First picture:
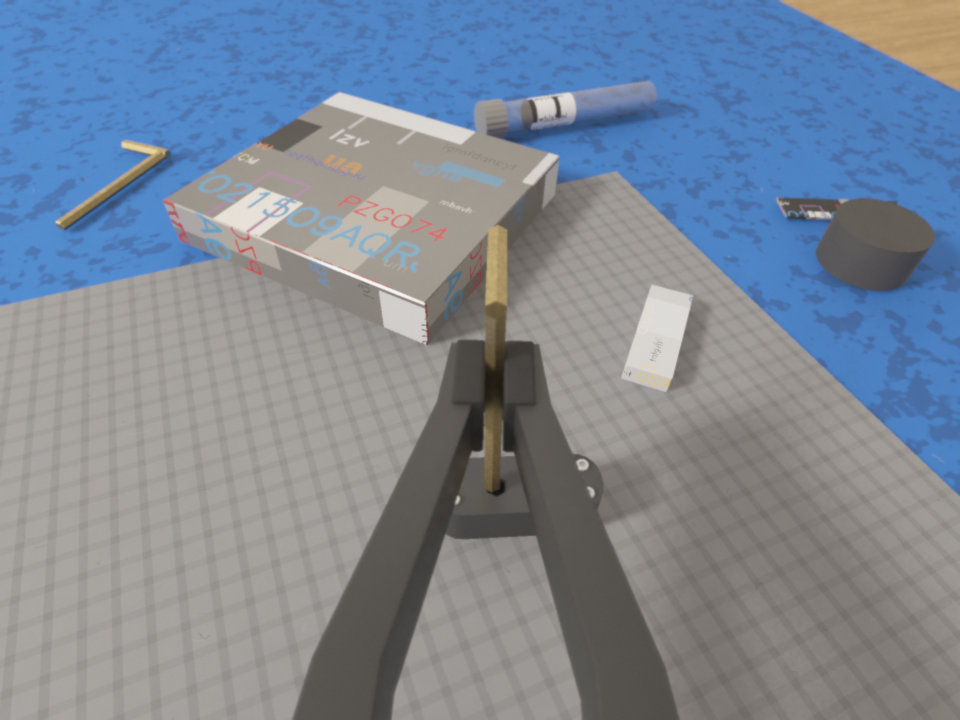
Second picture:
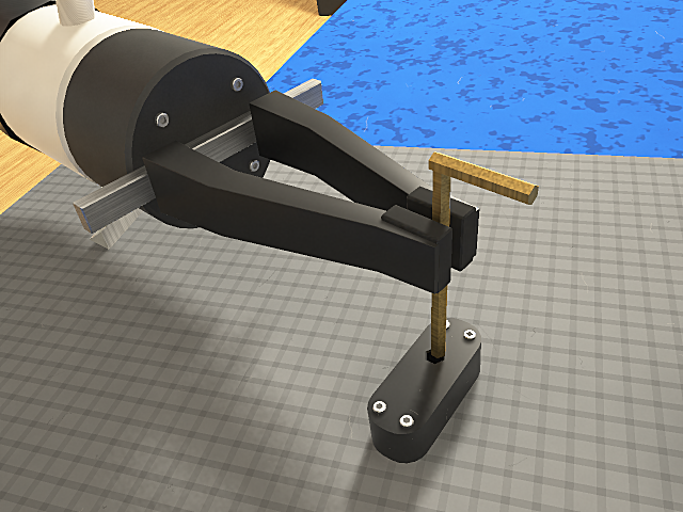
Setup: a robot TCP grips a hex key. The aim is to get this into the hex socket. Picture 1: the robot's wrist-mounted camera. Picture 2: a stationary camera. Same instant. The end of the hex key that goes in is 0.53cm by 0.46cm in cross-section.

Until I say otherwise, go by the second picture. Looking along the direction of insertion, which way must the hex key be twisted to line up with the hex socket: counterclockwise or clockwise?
counterclockwise

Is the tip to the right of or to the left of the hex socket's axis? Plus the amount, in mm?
1 mm right

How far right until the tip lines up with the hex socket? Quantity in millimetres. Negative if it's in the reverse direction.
-1

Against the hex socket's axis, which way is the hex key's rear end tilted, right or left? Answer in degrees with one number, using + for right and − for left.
2

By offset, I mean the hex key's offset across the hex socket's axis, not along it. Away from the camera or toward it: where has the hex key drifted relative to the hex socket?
Away from it

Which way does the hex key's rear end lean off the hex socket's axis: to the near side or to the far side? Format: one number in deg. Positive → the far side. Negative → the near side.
0
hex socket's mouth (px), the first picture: [496, 486]
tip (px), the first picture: [492, 485]
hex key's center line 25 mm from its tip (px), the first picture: [493, 435]
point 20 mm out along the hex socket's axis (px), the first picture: [499, 449]
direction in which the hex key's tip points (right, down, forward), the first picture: [-0.01, 0.69, 0.72]
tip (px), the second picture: [438, 352]
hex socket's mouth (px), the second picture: [434, 355]
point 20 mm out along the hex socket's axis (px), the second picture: [433, 313]
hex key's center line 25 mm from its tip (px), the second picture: [439, 298]
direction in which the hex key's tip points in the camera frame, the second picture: [0.08, 0.77, 0.64]
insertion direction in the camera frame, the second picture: [0.12, 0.76, 0.63]
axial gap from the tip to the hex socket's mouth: 0 mm
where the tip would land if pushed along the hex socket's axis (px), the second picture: [438, 353]
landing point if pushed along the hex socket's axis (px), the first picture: [492, 485]

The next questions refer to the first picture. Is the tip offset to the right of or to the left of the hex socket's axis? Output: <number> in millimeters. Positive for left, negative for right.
1
